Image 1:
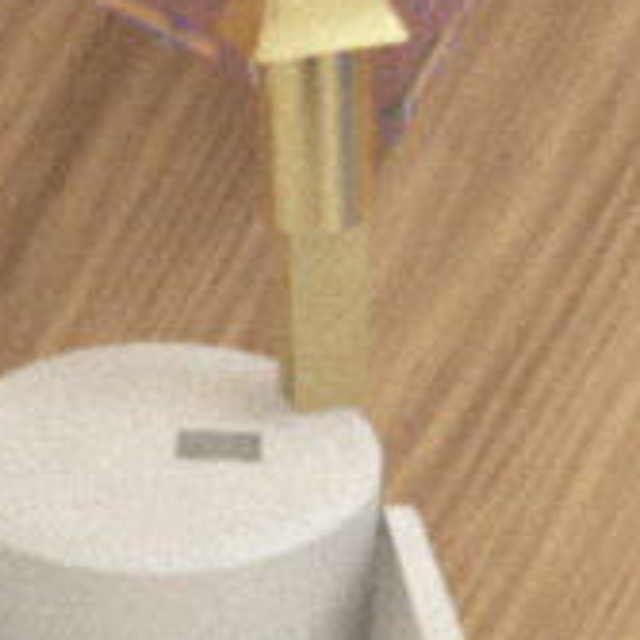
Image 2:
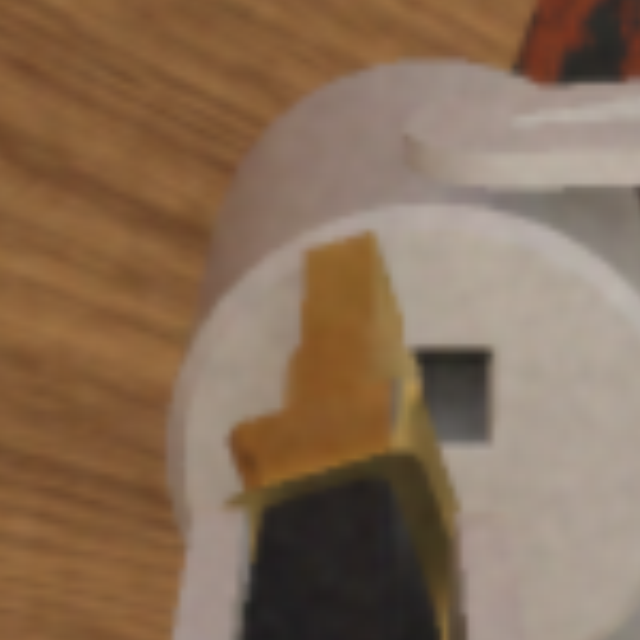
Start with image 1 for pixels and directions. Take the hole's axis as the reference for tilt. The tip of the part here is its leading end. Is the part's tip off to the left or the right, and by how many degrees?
The right, 5°
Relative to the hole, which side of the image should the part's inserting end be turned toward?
Left
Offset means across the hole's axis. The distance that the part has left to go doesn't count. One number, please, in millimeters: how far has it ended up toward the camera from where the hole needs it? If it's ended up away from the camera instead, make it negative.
-7.2 mm
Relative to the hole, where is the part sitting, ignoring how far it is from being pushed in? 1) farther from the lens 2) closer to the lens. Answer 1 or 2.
1
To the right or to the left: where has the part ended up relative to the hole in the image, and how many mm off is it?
To the right, 9.3 mm
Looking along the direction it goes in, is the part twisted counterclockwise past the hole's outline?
Yes.
